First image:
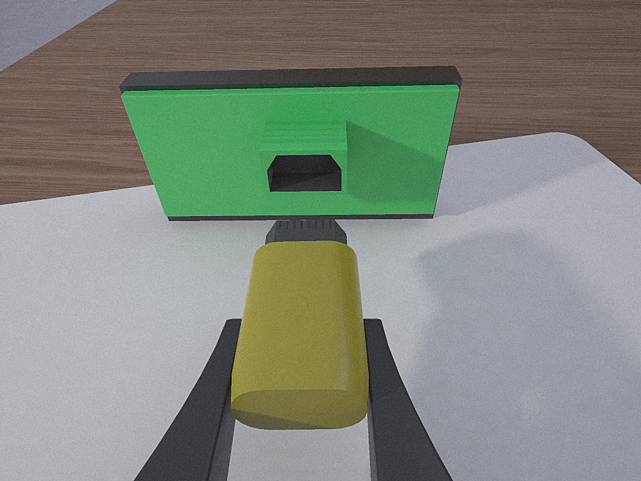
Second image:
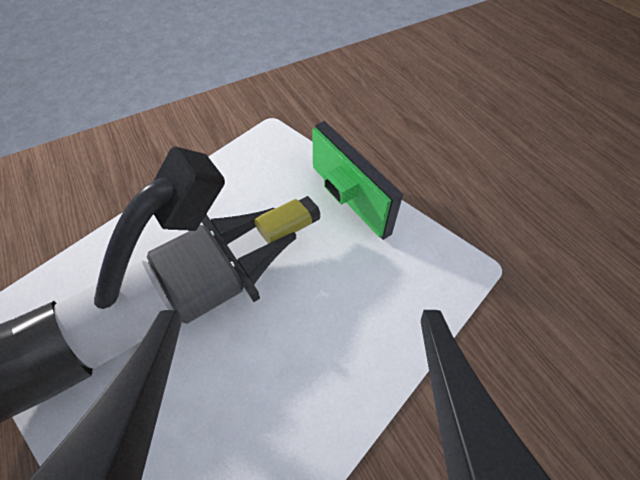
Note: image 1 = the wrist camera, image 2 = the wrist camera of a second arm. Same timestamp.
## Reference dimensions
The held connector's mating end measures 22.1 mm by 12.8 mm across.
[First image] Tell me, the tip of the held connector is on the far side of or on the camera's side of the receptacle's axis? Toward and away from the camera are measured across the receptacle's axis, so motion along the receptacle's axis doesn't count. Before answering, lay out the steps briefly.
The first image: leading end at (306, 237), receptacle at (304, 173)
The second image: leading end at (313, 206), receptacle at (332, 189)
Let g be the gap along the axis, d the offset away from the first image's camera, and s the offset to the right in the first image
s ≈ 1.8 mm
In the first image it looks 17.4 mm out along the axis: 0.57 g + 0.82 d - 0.01 s = 17.4
In the second image it looks 21.3 mm out along the axis: 0.91 g + 0.36 d - 0.2 s = 21.3
Solving: g = 21.2 mm, d = 6.5 mm
So: far side
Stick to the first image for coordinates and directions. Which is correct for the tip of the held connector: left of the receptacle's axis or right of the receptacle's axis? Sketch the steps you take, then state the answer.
Leading end at (306, 237), receptacle at (304, 173)
Gap along the axis ≈ 21.2 mm
Pushed straight in, it lands at (309, 191)
Its miss has a component of 6.0 px right
Scale that way ≈ 3.24 px/mm
Offset = 6.0 / 3.24 = 1.9 mm
So: right
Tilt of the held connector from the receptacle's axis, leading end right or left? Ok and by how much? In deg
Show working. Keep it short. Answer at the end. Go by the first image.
Leading end at (306, 237)
50 mm back along its center line: (299, 410)
If it were straight, that would be at (295, 418)
The difference has a component of 2.7 px right
At about 5.31 px/mm, that's 2.7 / 5.31 = 0.5 mm
Its tail end leans asin(0.5 / 50) = 1° that way, so its leading end points left
So: 1° left
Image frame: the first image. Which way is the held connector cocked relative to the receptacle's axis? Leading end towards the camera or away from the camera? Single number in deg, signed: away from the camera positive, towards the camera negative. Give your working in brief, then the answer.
If it were straight, the held connector would be seen about 44° from end-on
It's seen about 40° from end-on
Its tail end leans 44 - 40 = 4° towards the camera, so its leading end points away from the camera
So: +4
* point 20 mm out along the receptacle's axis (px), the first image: (301, 216)
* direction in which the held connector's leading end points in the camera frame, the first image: [0.00, -0.65, 0.76]
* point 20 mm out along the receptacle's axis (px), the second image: (313, 199)
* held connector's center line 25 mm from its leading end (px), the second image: (288, 218)
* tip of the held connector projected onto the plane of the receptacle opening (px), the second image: (333, 195)
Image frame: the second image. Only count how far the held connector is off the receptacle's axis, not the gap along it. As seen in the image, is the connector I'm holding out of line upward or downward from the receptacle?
downward
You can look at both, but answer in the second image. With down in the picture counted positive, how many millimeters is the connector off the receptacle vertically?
4.7 mm
